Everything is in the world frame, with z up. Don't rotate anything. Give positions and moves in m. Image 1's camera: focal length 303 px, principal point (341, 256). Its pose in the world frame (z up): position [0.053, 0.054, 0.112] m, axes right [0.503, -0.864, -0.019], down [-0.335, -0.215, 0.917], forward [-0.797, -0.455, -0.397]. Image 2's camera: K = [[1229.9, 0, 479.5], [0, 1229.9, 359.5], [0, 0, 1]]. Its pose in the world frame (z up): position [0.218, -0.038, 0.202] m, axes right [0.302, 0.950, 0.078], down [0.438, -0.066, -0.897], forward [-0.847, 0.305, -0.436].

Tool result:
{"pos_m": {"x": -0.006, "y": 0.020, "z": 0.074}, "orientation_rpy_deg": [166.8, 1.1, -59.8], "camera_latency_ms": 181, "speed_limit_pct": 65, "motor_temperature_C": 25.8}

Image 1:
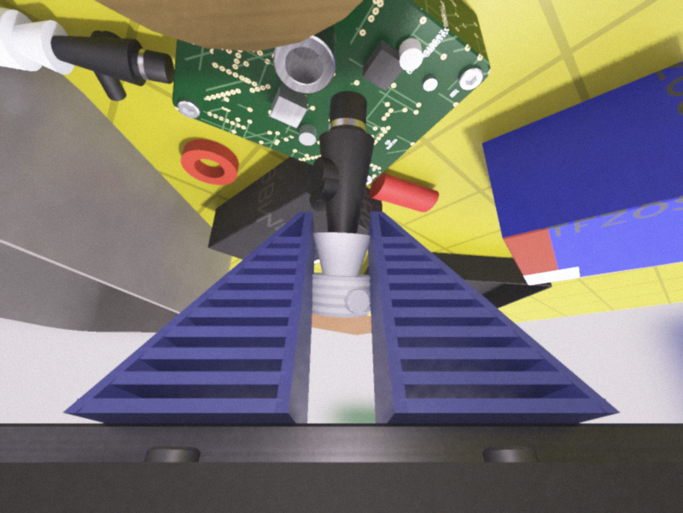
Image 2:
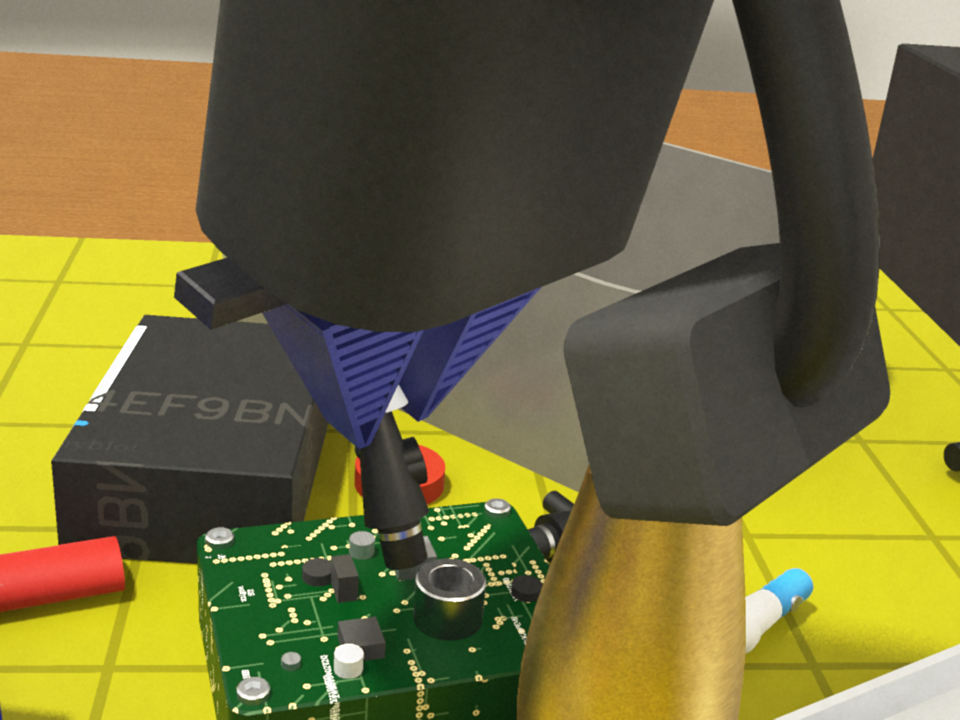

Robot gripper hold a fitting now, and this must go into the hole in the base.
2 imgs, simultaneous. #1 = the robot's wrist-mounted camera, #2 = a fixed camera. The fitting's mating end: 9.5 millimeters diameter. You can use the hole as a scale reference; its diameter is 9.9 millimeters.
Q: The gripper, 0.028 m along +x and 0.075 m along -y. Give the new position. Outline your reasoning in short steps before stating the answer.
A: Now at {"x": -0.006, "y": 0.020, "z": 0.074}
Move by {"x": 0.028, "y": -0.075, "z": 0.000}
x: -0.006 + 0.028 = 0.022
y: 0.020 - 0.075 = -0.055
z: 0.074 + 0.000 = 0.074
So: {"x": 0.022, "y": -0.055, "z": 0.074}
